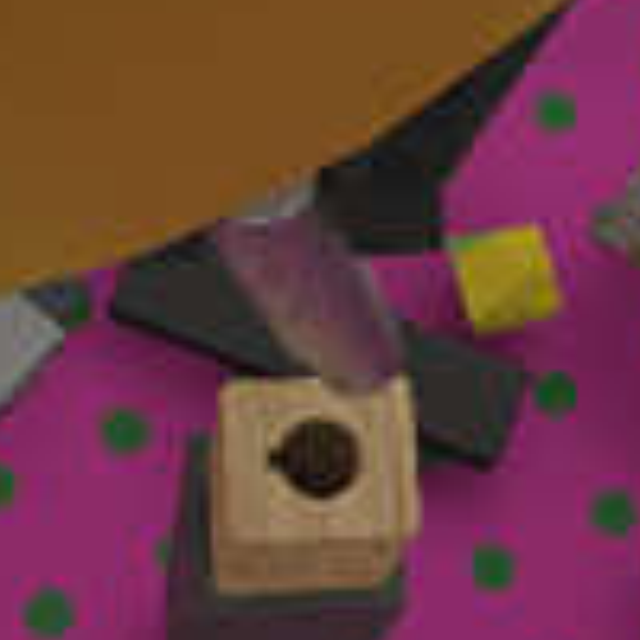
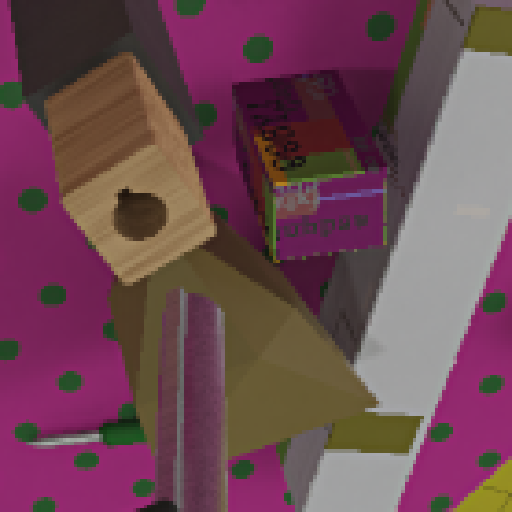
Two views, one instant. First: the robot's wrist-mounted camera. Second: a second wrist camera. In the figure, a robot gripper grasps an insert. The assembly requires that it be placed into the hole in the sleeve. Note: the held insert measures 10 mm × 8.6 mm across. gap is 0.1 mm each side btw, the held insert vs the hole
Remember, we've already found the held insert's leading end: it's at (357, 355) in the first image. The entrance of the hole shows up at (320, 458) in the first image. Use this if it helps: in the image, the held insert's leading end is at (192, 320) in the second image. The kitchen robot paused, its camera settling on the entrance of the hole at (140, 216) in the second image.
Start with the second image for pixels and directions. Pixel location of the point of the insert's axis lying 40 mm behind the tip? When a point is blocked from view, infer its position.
(190, 493)
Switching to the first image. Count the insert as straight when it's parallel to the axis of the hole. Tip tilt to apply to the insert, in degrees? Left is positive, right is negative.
+10.6°
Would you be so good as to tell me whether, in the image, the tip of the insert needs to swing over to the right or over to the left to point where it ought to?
It needs to swing 10.6° over to the left.
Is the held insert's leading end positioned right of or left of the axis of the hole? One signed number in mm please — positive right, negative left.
0.9
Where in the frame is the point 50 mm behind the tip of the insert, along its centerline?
(300, 242)
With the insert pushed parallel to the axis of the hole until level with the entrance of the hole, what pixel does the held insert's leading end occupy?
(329, 425)
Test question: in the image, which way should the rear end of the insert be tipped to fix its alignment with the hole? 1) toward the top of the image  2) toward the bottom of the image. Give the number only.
1
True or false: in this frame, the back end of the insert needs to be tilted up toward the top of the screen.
True
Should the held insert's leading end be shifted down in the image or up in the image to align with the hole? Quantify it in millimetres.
Down, 3.6 mm
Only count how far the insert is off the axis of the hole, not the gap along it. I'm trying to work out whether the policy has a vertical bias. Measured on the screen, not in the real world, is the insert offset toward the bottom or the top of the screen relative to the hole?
Top
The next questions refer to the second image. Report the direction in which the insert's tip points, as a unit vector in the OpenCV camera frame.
[0.05, -0.50, 0.86]
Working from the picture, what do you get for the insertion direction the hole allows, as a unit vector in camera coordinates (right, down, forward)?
[-0.12, -0.60, 0.79]
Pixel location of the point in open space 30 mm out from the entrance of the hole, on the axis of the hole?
(169, 333)
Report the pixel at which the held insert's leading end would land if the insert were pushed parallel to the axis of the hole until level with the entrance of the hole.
(162, 210)
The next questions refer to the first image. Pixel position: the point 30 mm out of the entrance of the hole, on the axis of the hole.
(348, 386)
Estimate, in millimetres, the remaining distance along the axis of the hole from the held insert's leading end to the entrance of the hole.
28.5 mm
